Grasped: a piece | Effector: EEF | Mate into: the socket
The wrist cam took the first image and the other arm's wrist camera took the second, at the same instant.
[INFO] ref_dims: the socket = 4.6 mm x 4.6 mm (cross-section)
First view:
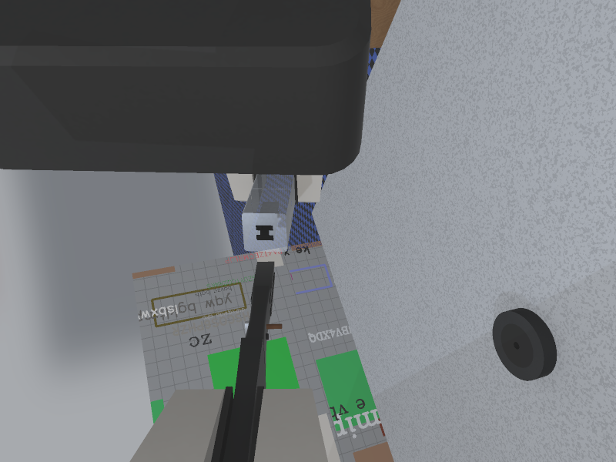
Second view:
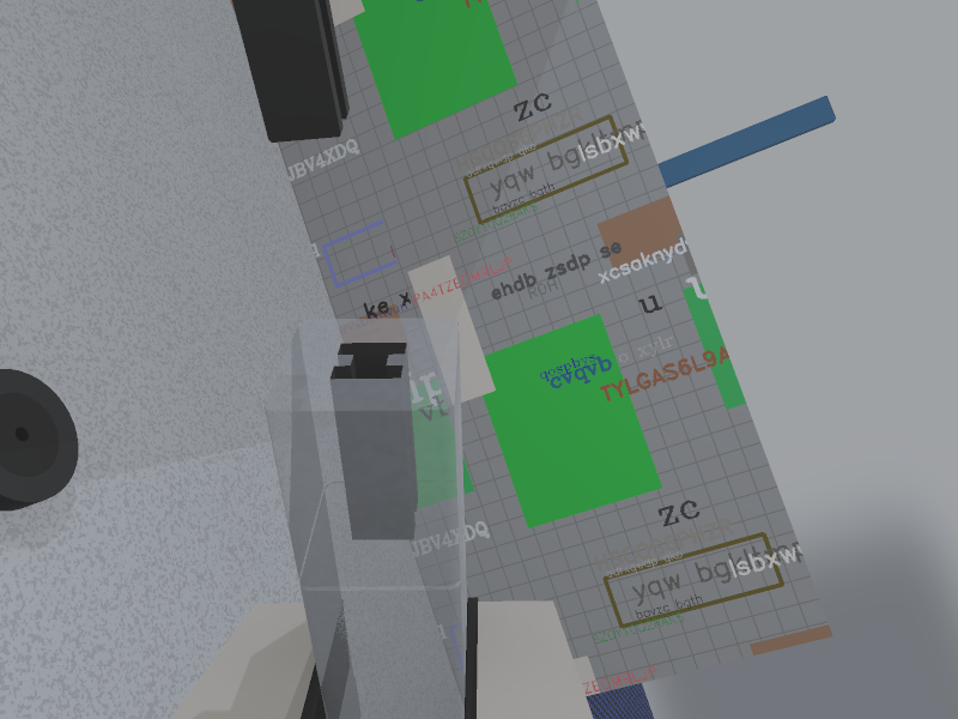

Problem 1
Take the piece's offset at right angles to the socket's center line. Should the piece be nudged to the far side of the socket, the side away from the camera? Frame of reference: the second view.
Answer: No
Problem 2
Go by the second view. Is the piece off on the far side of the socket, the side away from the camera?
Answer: Yes
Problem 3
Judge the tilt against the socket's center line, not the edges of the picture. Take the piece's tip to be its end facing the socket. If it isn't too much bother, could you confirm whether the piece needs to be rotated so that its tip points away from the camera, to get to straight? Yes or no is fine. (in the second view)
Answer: No
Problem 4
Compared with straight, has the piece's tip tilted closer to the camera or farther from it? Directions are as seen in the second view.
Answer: Farther from the camera.
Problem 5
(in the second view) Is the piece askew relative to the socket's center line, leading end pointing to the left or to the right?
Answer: right
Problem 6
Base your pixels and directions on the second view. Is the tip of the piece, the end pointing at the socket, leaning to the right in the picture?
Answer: Yes
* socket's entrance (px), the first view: (264, 232)
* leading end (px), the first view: (266, 268)
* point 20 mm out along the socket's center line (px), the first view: (253, 275)
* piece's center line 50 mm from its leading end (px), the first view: (245, 427)
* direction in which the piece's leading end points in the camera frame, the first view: [-0.02, -0.39, 0.92]
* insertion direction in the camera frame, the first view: [0.05, -0.49, 0.87]
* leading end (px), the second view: (311, 127)
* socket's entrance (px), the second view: (369, 360)
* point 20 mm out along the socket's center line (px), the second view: (336, 42)
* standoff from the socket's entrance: 15.2 mm
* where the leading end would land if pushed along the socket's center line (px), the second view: (339, 349)
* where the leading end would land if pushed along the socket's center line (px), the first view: (273, 237)
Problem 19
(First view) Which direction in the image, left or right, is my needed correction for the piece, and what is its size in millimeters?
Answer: Left, 2.5 mm
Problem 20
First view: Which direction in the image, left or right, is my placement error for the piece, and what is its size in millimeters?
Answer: Right, 2.5 mm
